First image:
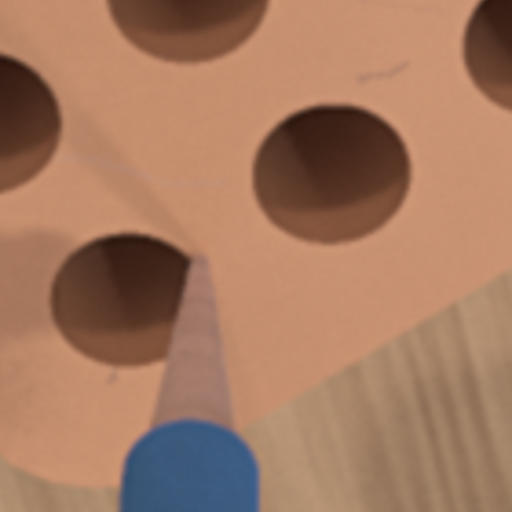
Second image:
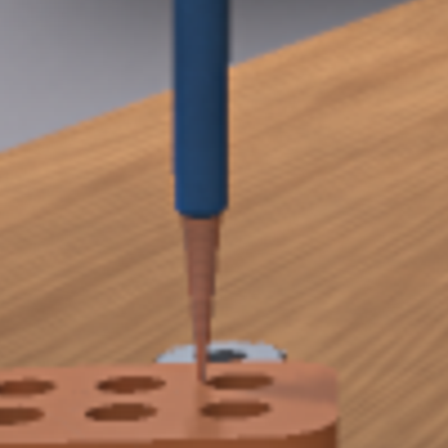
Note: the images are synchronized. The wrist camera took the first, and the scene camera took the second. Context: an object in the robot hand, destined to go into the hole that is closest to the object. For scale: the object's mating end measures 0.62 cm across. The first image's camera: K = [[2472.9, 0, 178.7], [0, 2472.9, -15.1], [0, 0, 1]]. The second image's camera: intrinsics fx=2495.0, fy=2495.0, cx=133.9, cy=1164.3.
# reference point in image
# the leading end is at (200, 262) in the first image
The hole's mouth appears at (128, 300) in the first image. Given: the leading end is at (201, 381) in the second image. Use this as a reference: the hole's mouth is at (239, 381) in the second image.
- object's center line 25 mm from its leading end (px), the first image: (191, 466)
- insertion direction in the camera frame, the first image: [-0.02, -0.41, 0.91]
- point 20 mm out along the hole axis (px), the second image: (236, 248)
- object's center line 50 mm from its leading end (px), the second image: (201, 37)
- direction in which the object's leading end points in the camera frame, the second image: [0.02, 0.84, 0.55]
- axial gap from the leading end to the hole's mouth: 0.2 mm
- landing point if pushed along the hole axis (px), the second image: (201, 382)
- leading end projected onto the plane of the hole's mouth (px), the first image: (200, 261)
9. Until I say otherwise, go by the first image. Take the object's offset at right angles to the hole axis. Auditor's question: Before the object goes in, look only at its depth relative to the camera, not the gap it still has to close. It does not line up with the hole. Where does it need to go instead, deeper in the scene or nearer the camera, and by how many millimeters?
Deeper in the scene, 3.1 mm
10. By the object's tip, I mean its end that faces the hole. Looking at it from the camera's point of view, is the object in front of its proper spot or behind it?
front
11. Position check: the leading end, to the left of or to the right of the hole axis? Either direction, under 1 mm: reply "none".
right
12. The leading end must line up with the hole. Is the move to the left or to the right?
left
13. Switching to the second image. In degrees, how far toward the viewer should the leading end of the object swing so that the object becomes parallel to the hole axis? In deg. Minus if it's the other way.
2
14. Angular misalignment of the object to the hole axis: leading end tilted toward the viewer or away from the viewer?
away
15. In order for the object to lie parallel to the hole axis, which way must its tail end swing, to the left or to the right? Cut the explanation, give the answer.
left
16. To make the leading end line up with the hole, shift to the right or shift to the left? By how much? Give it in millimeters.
right, 6.0 mm
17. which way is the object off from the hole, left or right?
left
